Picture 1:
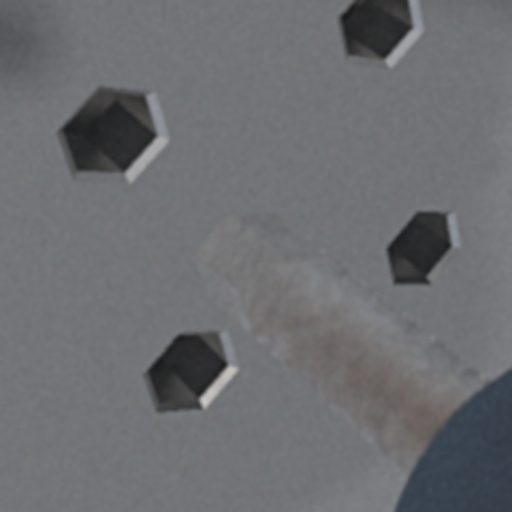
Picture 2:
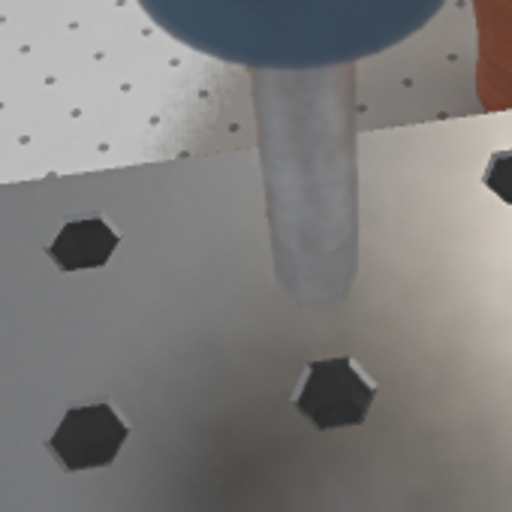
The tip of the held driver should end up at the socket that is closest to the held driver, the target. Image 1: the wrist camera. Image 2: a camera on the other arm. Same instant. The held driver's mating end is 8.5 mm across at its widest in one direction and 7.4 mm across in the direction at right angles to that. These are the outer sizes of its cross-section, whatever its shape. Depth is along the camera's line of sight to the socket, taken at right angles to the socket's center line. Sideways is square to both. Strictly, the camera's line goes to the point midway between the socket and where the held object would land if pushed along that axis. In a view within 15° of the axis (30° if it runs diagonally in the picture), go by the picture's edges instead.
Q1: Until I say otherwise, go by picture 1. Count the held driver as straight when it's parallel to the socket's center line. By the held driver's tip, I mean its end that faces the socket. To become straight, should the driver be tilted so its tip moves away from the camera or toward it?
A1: It should be tilted so its tip moves toward the camera.

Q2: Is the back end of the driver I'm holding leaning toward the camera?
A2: Yes.
